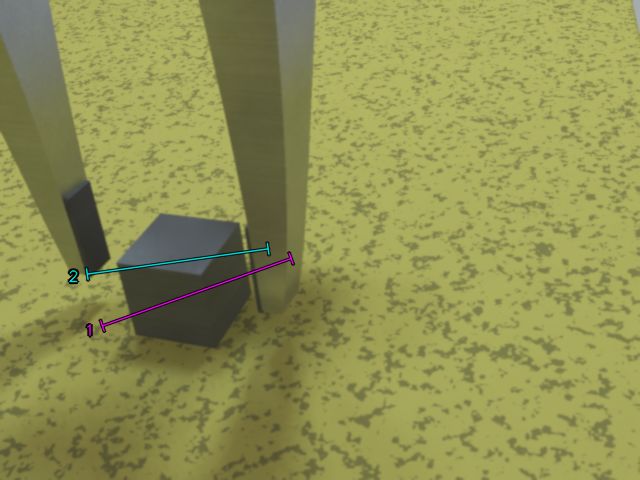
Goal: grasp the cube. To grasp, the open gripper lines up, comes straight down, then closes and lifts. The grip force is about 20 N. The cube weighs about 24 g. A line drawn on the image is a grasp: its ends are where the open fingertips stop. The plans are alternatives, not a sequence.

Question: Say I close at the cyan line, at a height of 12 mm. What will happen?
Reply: It slips out as the fingers close.

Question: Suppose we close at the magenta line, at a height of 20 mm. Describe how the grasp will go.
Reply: It slips out as the fingers close.
